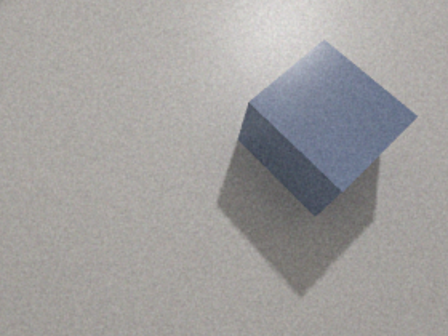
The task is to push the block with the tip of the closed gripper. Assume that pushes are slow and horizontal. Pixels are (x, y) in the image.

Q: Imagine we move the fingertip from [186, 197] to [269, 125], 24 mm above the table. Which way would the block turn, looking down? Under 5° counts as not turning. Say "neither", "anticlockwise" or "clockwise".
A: clockwise
